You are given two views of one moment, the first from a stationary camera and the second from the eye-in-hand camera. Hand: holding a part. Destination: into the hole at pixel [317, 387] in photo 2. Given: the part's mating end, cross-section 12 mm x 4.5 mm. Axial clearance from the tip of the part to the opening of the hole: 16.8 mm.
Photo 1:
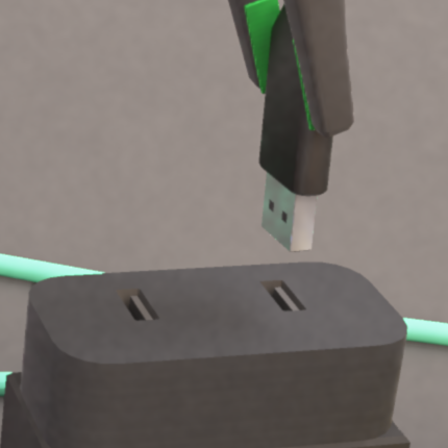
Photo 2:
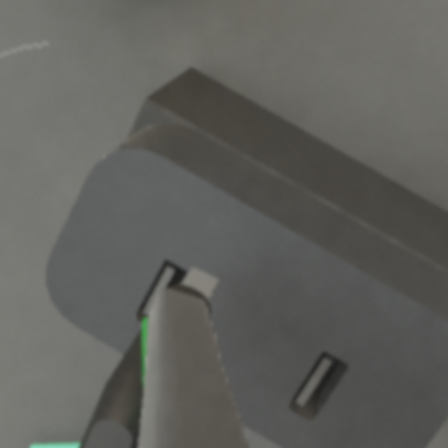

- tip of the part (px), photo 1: (286, 238)
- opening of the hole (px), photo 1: (137, 304)
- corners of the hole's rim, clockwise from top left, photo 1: (115, 289), (139, 288), (160, 319), (135, 320)
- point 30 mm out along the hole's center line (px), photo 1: (153, 157)
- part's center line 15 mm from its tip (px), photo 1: (293, 162)
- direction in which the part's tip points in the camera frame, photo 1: [-0.05, 0.93, 0.37]
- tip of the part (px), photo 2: (190, 306)
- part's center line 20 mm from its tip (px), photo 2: (155, 367)
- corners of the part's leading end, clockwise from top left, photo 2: (192, 265), (220, 279), (189, 345), (162, 331)
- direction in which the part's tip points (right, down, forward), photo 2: [0.27, -0.39, 0.88]
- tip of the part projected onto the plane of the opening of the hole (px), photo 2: (215, 268)
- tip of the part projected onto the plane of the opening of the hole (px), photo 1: (274, 319)
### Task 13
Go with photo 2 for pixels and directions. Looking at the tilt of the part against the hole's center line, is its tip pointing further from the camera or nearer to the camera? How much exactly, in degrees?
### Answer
2° nearer
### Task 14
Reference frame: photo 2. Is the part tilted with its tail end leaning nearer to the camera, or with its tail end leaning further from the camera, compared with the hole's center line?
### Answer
further
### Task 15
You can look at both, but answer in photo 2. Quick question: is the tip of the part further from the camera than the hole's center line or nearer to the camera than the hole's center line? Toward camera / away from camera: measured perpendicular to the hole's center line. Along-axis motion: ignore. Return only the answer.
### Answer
nearer
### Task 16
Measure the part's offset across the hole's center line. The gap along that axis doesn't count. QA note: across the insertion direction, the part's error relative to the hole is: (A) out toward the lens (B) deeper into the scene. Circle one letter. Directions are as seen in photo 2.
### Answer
A
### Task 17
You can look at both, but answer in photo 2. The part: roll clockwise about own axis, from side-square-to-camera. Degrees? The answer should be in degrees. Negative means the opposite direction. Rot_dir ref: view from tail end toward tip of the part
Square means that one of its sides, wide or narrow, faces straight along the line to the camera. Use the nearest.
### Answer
-5
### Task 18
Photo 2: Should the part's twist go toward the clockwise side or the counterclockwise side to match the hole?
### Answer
clockwise
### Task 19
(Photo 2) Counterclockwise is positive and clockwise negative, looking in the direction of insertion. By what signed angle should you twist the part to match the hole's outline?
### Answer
-4°
